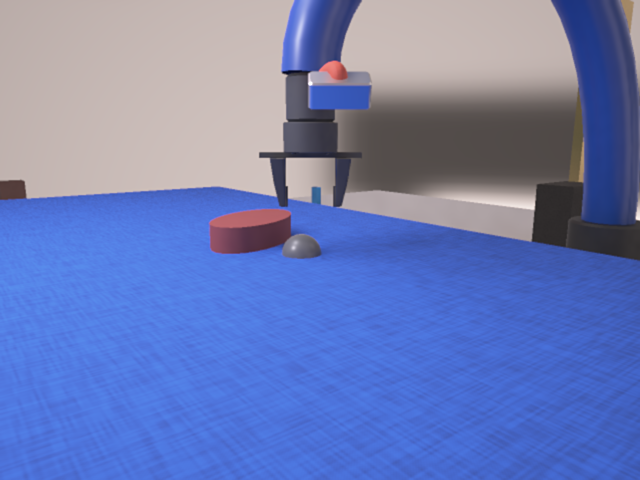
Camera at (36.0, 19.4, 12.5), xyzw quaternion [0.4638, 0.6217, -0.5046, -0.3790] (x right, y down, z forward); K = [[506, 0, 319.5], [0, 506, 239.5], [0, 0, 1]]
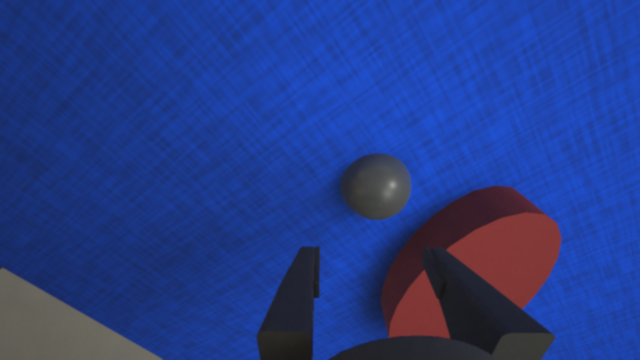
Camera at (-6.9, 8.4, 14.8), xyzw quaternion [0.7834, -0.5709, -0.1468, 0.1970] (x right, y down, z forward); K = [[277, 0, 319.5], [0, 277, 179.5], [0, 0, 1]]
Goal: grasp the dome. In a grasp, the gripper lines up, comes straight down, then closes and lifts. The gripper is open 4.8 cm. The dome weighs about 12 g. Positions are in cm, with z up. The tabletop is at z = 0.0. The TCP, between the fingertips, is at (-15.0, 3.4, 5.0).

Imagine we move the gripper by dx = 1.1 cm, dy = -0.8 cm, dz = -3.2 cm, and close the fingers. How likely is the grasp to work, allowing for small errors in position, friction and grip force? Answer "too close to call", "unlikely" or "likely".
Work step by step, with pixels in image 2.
Open fingertips: (339, 202) and (425, 202)
Their height above the table: 1.8 cm
Way in: clear.
The fingers overlap it by 0.3 cm from their tips.
They meet a corner or a slope.
That's too steep for friction to hold.
Answer: unlikely

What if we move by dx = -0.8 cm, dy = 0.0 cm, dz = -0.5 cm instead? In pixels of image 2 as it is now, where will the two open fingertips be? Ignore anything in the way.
(314, 258) and (411, 258)

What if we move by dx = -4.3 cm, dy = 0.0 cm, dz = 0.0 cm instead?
(295, 310) and (384, 311)

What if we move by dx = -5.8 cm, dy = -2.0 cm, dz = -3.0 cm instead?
(321, 290) and (393, 290)

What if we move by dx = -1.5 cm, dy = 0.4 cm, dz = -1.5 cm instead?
(303, 251) and (392, 251)

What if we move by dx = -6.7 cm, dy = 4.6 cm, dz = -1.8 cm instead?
(214, 293) and (292, 293)

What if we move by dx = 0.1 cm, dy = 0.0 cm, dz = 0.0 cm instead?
(320, 252) and (422, 253)

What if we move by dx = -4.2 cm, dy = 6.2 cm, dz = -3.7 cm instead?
(205, 236) and (282, 236)
